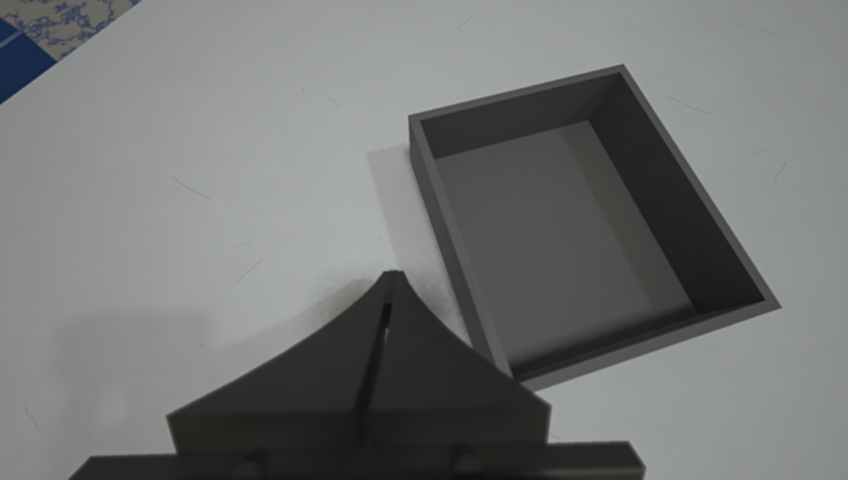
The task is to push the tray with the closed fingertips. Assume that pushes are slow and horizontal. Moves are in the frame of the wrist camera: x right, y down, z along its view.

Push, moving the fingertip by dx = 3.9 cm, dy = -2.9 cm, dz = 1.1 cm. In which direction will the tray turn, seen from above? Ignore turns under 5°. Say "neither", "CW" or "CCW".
CW

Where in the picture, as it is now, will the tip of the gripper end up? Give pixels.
(484, 210)

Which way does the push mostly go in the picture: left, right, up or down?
right
